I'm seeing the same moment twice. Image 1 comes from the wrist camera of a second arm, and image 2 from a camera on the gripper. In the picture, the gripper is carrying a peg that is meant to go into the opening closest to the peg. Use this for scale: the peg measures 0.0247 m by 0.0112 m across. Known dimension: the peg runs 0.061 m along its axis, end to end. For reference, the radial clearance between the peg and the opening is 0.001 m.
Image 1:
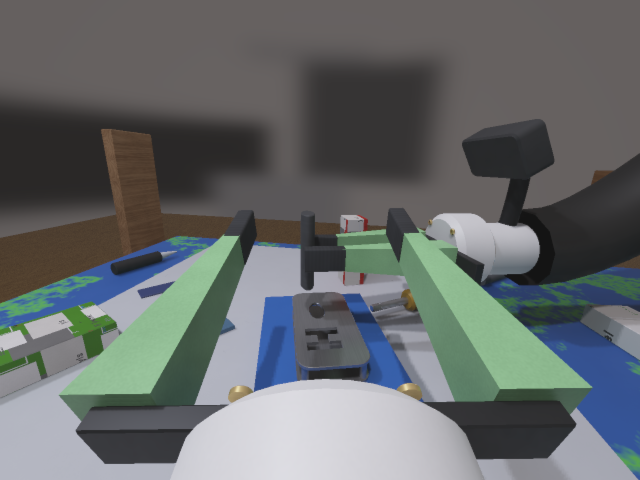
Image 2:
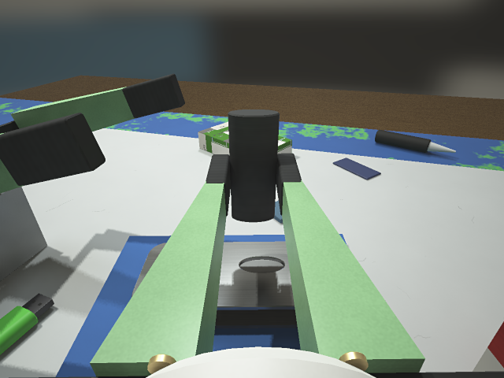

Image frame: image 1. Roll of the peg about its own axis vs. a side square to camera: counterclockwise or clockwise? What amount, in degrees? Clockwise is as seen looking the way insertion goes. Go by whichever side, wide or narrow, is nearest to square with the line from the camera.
5° counterclockwise

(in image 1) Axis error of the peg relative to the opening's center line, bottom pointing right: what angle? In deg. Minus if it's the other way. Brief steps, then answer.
Bottom at (307, 284)
50 mm back along its center line: (307, 226)
If it were straight, that would be at (307, 227)
The difference has a component of 0.1 px left
At about 1.25 px/mm, that's 0.1 / 1.25 = 0.1 mm
Its upper end leans asin(0.1 / 50) = 0° that way
Final answer: 0

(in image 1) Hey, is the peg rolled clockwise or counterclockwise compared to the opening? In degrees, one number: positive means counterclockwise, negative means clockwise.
0

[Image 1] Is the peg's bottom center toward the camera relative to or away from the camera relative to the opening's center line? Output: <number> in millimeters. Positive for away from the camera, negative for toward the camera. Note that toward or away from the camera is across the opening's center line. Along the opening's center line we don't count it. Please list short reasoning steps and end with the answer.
Image 1: bottom at (307, 284), opening at (316, 310)
Image 2: bottom at (253, 217), opening at (261, 264)
Let g be the gap along the axis, d the offset away from image 1's camera, and s the offset to the right in image 1
s ≈ -8.9 mm
In image 1 it looks 20.8 mm out along the axis: 0.86 g + 0.5 d + 0.01 s = 20.8
In image 2 it looks -5.3 mm across the axis (right is positive): 1.0 d - 0.07 s = -5.3
Solving: g = 27.7 mm, d = -5.9 mm
Final answer: -5.9

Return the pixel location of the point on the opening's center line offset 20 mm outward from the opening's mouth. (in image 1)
(317, 289)

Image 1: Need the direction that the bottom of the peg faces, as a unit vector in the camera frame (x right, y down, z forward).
[-0.02, 0.97, 0.26]

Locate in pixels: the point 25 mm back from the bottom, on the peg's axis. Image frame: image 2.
(253, 179)

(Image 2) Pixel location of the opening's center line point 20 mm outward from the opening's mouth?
(262, 238)

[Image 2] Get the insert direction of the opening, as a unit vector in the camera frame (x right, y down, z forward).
[0.01, 0.86, 0.51]

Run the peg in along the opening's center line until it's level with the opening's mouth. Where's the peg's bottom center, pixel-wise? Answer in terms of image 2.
(253, 253)

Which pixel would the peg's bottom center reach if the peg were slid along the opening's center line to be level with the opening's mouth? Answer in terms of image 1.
(306, 313)
